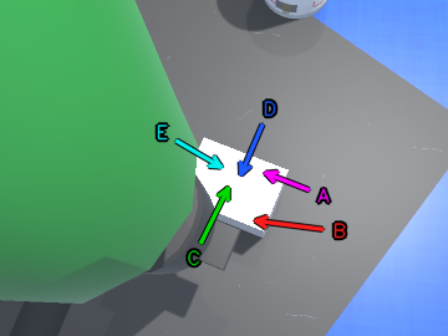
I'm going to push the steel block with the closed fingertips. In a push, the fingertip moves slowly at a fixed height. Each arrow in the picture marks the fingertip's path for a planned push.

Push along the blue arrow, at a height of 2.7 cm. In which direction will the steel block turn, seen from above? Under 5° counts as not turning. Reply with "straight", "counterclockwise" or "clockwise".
straight
